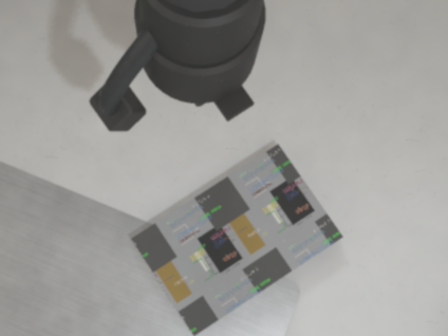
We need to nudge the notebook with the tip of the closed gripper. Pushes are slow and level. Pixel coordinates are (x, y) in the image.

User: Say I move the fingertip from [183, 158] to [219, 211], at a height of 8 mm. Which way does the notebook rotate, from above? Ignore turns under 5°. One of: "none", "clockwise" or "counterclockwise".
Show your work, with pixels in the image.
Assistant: In the image, it goes mostly down.
The center of mass is at [236, 238].
The push's line passes through the center of mass.
Pushing down, through the center of mass, slides it with almost no turn.
Answer: none
